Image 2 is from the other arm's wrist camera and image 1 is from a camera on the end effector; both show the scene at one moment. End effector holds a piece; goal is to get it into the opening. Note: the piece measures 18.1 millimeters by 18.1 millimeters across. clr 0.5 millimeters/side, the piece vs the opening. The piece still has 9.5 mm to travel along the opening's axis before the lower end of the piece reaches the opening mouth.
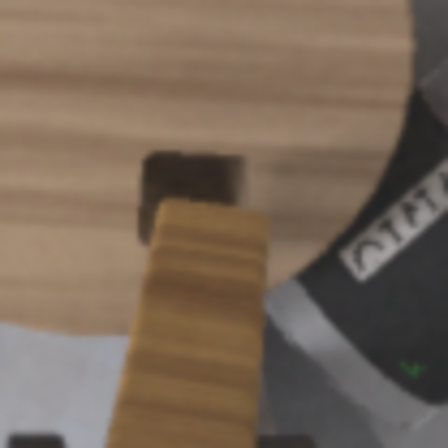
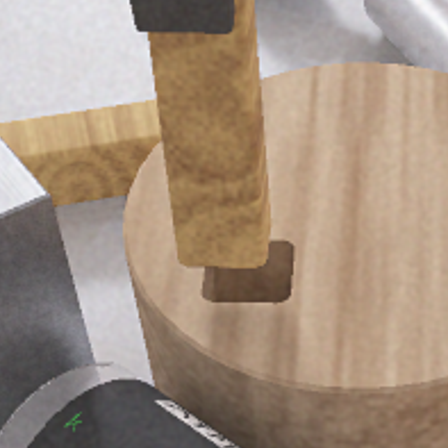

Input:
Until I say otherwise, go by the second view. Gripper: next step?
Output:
Swing the piece's tail end 9 deg toward the camera, pivoting on its tip. Shift the piece 4.0 mm right and 1.5 mm away from the camera. Then push it straight in.
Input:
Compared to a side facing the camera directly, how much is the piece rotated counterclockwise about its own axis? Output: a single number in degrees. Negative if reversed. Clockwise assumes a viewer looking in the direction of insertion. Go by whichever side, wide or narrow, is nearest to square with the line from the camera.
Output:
-9
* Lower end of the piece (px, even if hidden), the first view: (211,250)
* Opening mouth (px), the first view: (194,202)
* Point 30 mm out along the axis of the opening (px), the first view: (211,298)
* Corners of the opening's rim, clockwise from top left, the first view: (142,149), (255,156), (246,254), (136,247)
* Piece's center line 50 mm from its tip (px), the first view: (183,440)
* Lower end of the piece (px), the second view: (225,244)
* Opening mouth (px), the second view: (248,270)
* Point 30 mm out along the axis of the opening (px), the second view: (234,160)
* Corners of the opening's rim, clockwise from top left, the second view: (208,238), (295,240), (290,303), (200,301)
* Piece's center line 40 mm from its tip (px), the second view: (206,65)
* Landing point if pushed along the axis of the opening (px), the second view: (230,277)
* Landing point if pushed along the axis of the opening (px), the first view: (206,222)
